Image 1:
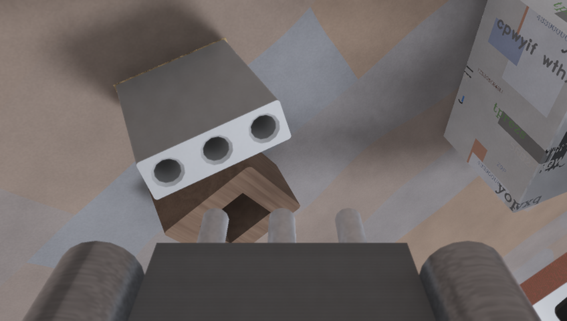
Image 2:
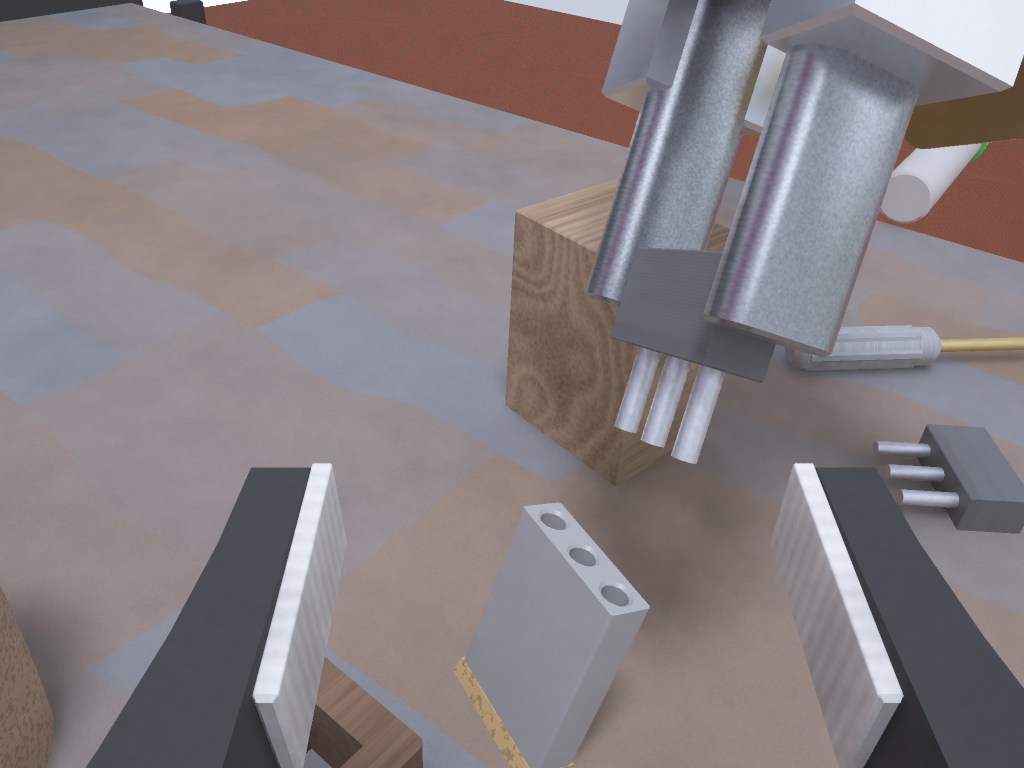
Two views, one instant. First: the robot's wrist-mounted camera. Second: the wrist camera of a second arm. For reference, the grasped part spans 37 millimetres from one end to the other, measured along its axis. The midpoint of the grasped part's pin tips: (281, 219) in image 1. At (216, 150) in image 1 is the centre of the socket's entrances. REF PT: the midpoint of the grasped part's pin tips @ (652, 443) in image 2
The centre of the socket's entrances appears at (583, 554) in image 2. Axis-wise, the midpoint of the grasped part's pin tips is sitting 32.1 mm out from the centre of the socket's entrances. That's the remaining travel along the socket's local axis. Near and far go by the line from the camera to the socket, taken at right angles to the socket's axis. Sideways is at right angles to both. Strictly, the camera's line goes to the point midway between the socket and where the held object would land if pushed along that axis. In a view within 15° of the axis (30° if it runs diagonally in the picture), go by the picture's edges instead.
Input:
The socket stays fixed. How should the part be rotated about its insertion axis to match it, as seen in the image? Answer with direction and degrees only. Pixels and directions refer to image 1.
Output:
counterclockwise 18 degrees
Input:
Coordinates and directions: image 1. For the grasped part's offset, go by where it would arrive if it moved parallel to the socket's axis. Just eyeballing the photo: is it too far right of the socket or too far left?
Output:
It's too far right.
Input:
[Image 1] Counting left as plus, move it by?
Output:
4.4 mm
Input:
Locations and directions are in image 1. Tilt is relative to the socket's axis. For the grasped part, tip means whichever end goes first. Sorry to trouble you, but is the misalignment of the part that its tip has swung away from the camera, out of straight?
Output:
Yes
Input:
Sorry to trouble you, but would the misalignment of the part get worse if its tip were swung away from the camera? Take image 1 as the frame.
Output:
Yes
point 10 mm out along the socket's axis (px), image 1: (228, 171)
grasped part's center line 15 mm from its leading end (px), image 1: (281, 268)
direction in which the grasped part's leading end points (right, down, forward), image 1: [0.00, -0.42, 0.91]
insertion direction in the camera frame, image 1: [-0.34, -0.46, 0.82]
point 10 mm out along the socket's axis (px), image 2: (600, 518)
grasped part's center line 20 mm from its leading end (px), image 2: (683, 345)
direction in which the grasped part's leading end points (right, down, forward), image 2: [-0.29, 0.95, 0.09]
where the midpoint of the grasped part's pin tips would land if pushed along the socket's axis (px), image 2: (595, 568)
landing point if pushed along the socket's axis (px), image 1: (234, 141)
